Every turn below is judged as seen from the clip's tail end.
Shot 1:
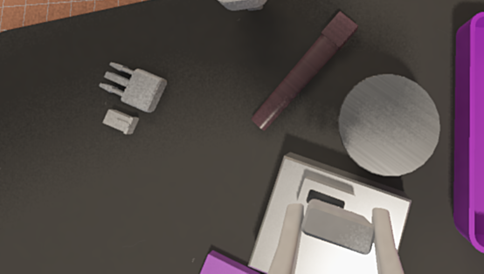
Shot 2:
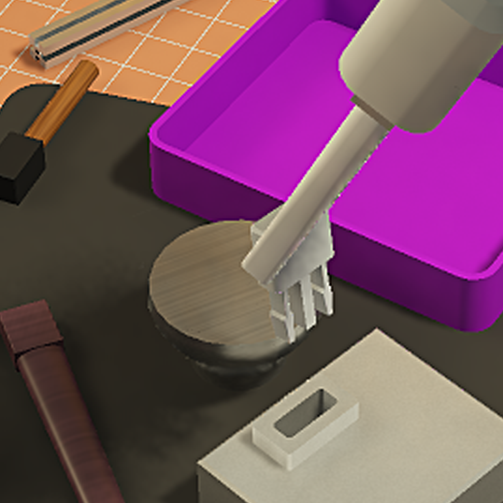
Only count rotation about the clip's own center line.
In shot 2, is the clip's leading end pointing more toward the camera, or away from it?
away

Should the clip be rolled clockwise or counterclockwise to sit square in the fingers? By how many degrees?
counterclockwise, 15°

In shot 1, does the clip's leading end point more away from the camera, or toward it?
away
